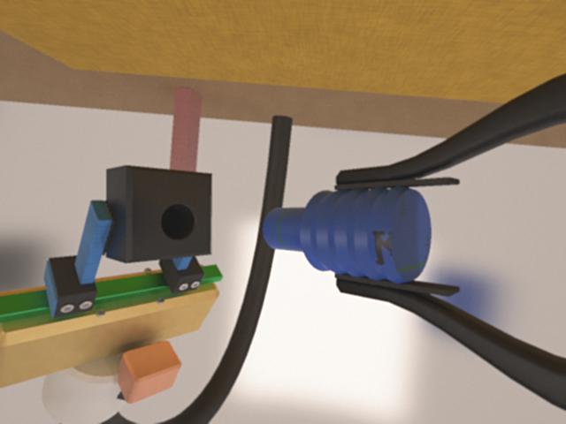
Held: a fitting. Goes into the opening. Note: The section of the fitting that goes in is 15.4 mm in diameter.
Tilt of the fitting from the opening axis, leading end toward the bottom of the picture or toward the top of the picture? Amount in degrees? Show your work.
Leading end at x=278, y=228
50 mm back along its center line: x=407, y=234
If it were straight, that would be at x=408, y=237
The difference has a component of 3.0 px toward the top of the picture
At about 3.76 px/mm, that's 3.0 / 3.76 = 0.8 mm
Its tail end leans asin(0.8 / 50) = 1° that way, so its leading end points toward the bottom of the picture
So: 1 deg down
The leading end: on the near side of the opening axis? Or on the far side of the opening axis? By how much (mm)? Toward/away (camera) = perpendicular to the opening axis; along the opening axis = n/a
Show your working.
Leading end at x=278, y=228, opening at x=179, y=221
Gap along the axis ≈ 63.3 mm
Pushed straight in, it lands at x=188, y=222
Its miss has a component of 9.6 px to the far side
Scale that way ≈ 1.87 px/mm
Offset = 9.6 / 1.87 = 5.1 mm
So: 5.1 mm to the far side
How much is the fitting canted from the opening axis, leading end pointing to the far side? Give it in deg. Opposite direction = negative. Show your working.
Leading end at x=278, y=228
50 mm back along its center line: x=407, y=234
If it were straight, that would be at x=408, y=237
The difference has a component of 1.4 px to the near side
At about 1.66 px/mm, that's 1.4 / 1.66 = 0.8 mm
Its tail end leans asin(0.8 / 50) = 1° that way, so its leading end points to the far side
So: 1
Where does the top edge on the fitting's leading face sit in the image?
x=279, y=208
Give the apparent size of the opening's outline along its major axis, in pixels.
36
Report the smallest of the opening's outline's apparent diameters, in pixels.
33
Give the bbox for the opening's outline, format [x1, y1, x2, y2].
[162, 204, 195, 239]
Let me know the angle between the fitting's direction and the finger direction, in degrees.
0
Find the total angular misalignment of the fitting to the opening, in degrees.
1
